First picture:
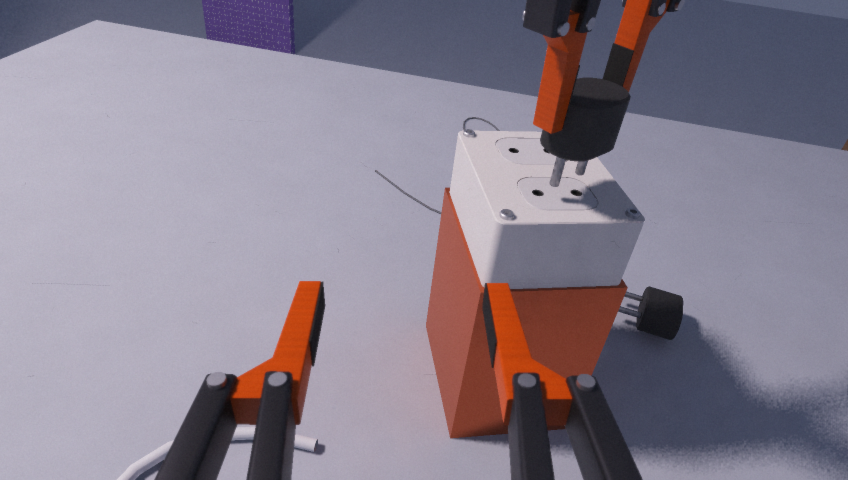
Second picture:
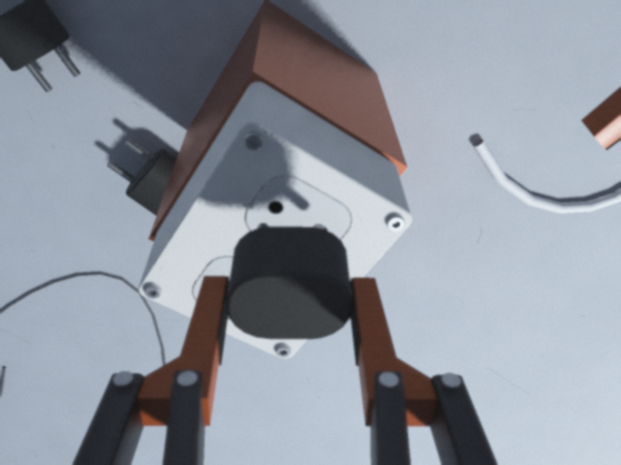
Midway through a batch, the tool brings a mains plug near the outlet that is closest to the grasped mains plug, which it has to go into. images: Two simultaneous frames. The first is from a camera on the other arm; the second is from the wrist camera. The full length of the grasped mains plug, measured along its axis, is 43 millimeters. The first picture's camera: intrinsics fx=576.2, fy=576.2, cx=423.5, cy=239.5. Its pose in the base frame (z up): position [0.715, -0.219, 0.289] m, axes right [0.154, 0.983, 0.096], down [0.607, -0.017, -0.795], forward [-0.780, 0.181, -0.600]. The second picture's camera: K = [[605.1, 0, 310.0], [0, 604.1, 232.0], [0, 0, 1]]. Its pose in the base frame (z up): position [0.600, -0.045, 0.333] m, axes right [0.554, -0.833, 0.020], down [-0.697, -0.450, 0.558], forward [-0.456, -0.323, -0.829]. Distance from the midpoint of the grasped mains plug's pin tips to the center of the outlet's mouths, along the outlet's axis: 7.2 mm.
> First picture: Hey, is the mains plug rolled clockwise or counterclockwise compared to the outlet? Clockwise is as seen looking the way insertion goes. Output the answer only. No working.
counterclockwise

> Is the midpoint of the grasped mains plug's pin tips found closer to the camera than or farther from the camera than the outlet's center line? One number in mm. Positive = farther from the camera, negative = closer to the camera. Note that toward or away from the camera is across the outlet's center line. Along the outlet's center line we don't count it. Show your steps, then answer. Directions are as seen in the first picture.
The first picture: tip at (566, 179), outlet at (557, 192)
The second picture: tip at (290, 227), outlet at (298, 219)
Let g be the gap along the axis, d the offset away from the first picture's camera, and s the offset to the right in the first picture
s ≈ 2.5 mm
In the first picture it looks 7.0 mm out along the axis: 0.87 g + 0.5 d = 7.0
In the second picture it looks -2.6 mm across the axis (right is positive): -0.87 d - 0.49 s = -2.6
Solving: g = 7.1 mm, d = 1.6 mm
=> 1.6
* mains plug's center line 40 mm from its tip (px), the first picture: (590, 97)
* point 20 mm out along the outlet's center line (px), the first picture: (567, 154)
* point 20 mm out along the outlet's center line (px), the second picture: (298, 252)
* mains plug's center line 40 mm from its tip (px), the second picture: (289, 303)
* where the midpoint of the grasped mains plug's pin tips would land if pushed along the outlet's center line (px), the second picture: (291, 216)
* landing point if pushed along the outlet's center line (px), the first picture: (563, 192)

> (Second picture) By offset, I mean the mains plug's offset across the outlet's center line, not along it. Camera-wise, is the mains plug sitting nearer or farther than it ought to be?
nearer
